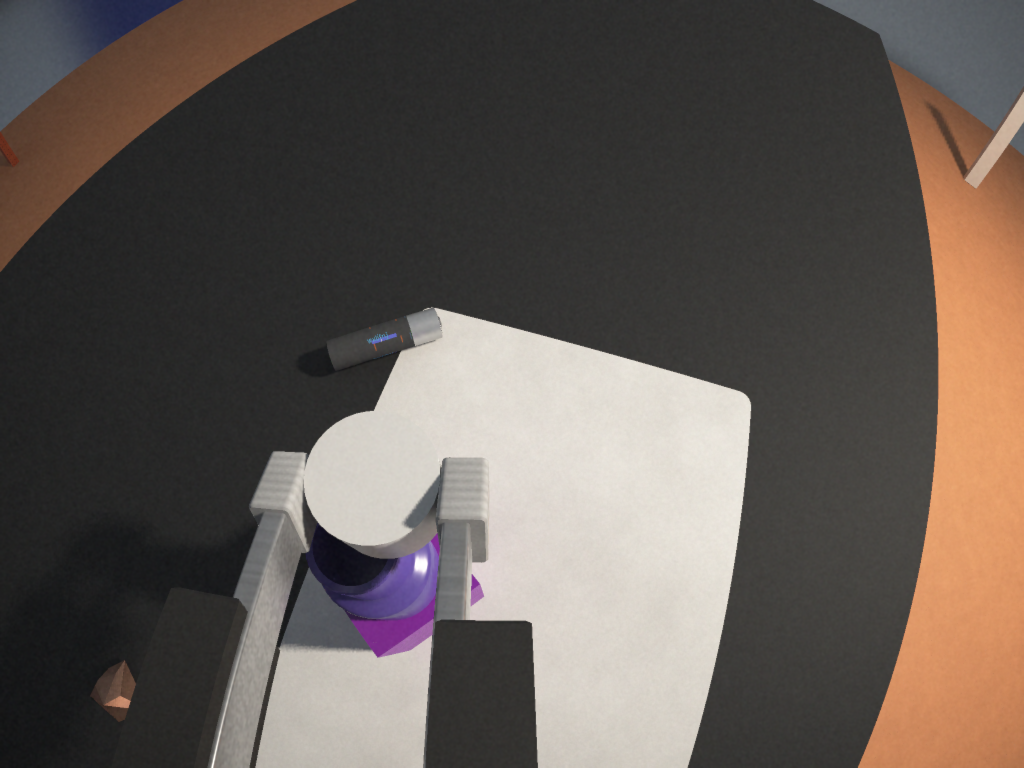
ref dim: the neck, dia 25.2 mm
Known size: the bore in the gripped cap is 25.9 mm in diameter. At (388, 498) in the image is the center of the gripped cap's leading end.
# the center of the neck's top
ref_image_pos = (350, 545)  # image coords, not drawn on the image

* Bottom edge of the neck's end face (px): (346, 592)
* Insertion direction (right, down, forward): [-0.03, 0.47, 0.88]
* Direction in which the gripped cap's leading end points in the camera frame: [-0.03, 0.47, 0.88]
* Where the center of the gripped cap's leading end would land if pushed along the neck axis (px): (390, 501)
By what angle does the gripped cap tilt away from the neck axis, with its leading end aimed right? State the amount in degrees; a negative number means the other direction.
0
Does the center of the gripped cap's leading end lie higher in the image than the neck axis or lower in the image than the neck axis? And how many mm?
Higher, 12.3 mm
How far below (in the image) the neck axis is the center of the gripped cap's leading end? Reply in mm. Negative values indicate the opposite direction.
-12.3
